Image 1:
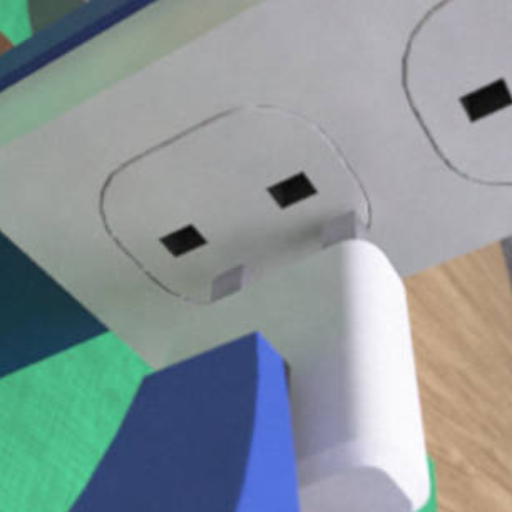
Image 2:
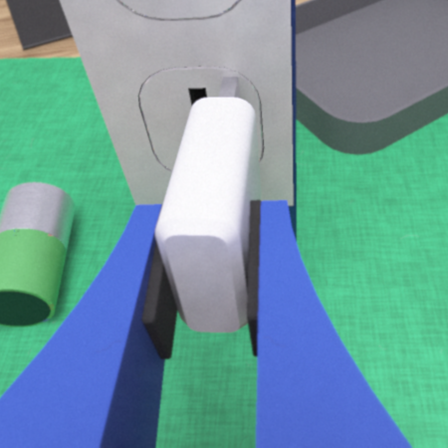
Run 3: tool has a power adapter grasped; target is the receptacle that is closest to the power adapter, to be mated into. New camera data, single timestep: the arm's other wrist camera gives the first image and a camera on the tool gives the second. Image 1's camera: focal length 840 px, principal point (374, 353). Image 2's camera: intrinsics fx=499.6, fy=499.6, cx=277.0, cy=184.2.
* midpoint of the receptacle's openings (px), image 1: (236, 216)
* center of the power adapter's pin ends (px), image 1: (288, 250)
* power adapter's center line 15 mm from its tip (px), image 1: (286, 306)
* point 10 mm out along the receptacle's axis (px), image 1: (230, 255)
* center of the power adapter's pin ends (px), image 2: (235, 119)
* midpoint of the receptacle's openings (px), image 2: (204, 128)
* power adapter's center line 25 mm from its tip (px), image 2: (225, 177)
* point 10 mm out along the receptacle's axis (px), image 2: (201, 151)
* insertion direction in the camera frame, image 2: [-0.02, -0.74, 0.68]
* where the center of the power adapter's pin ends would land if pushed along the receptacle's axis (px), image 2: (235, 116)
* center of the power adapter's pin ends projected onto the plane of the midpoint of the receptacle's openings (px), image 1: (288, 246)
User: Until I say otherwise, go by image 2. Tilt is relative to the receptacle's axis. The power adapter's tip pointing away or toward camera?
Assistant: away
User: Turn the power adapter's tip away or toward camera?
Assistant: toward
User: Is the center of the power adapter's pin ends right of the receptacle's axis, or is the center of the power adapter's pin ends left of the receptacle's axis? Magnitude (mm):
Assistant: 9 mm right
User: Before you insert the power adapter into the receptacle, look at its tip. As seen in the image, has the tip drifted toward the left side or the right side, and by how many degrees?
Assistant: The right side, 4 degrees
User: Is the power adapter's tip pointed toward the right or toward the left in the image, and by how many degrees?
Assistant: Toward the right, 4°
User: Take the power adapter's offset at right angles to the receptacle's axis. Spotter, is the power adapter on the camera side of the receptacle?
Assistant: Yes
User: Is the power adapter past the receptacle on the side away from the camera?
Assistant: No
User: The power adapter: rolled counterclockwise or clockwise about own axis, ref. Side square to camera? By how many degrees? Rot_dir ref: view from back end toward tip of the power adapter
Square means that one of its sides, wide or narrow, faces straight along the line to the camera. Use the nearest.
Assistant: 13° counterclockwise
